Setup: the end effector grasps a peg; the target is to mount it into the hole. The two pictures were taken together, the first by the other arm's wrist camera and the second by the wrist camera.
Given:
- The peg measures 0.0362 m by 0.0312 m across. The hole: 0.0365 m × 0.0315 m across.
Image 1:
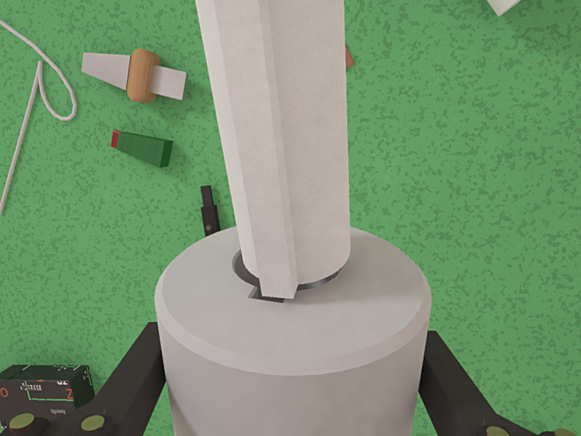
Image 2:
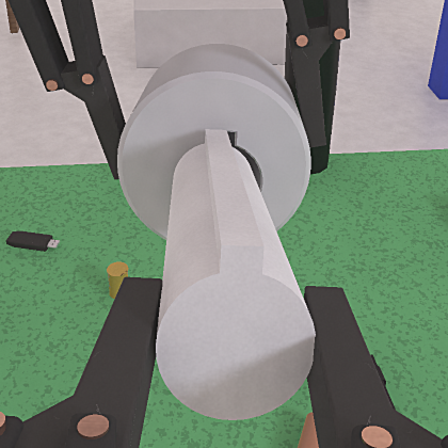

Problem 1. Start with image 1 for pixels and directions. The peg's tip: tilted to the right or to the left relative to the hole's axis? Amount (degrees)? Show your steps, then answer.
Tip at (296, 249)
50 mm back along its center line: (277, 73)
If it were straight, that would be at (297, 68)
The difference has a component of 19.4 px to the left
At about 4.21 px/mm, that's 19.4 / 4.21 = 4.6 mm
Its back end leans asin(4.6 / 50) = 5° that way, so its tip points to the right
=> 5° right
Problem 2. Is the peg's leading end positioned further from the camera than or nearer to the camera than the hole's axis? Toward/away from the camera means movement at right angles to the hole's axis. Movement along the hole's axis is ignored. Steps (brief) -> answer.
Image 1: tip at (296, 249), hole at (287, 260)
Image 2: tip at (213, 181), hole at (221, 181)
Let g be the gap along the axis, d the offset away from image 1's camera, and s the offset to the right in image 1
s ≈ 2.7 mm
In image 1 it looks 3.1 mm out along the axis: 0.87 g + 0.49 d - 0.01 s = 3.1
In image 2 it looks 0.2 mm out along the axis: 0.38 g + 0.9 d + 0.22 s = 0.2
Solving: g = 5.0 mm, d = -2.6 mm
=> nearer
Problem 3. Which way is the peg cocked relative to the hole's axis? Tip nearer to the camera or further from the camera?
further
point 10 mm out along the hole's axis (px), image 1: (287, 230)
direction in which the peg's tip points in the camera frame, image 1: [0.09, 0.85, 0.51]
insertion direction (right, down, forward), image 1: [0.00, 0.91, 0.41]
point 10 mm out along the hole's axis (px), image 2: (221, 191)
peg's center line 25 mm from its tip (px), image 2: (215, 199)
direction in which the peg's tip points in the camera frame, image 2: [-0.08, -0.17, 0.98]
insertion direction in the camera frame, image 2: [-0.02, -0.30, 0.95]
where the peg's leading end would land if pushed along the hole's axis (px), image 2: (213, 176)
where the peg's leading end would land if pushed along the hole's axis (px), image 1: (296, 264)
